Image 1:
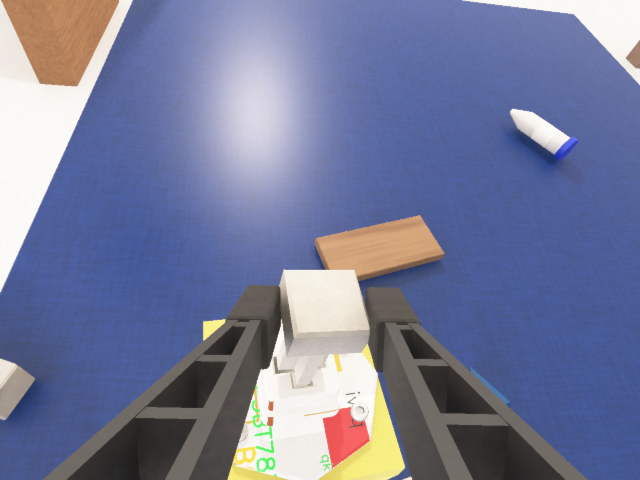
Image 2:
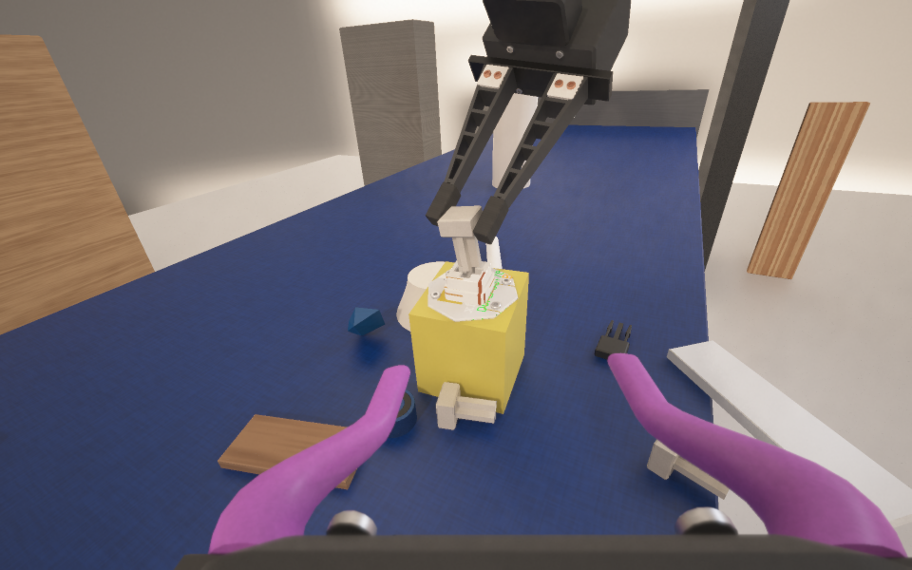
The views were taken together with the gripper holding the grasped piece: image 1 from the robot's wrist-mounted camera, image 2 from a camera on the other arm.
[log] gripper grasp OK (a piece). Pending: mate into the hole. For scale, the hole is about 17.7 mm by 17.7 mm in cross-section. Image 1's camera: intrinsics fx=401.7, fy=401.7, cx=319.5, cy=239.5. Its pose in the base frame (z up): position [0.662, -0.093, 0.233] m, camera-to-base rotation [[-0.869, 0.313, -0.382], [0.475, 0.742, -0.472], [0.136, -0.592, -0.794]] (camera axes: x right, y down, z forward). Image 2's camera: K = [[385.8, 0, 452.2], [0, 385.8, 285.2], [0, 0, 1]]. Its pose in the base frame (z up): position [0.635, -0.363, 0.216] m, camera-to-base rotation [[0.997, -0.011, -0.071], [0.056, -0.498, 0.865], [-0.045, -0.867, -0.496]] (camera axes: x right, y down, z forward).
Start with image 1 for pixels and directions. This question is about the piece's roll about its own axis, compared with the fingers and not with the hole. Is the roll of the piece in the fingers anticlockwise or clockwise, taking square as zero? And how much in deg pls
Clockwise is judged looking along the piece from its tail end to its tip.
anticlockwise, 12°
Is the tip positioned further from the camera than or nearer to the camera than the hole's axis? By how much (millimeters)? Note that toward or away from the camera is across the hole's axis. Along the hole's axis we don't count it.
nearer, 1.8 mm
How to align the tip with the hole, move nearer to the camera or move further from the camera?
further
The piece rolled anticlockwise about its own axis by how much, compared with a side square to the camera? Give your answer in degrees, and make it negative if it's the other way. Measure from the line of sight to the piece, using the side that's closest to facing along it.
31
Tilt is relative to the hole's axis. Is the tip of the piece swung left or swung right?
It's swung left.
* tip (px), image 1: (299, 362)
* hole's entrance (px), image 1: (299, 361)
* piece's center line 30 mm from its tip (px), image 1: (320, 315)
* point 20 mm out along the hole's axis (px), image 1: (304, 331)
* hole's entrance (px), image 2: (468, 269)
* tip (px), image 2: (469, 265)
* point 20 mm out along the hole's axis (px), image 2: (466, 244)
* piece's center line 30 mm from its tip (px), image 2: (461, 224)
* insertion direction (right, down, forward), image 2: [0.09, 0.80, 0.59]
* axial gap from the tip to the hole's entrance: 2.7 mm
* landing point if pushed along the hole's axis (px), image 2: (470, 268)
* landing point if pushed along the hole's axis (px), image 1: (299, 366)
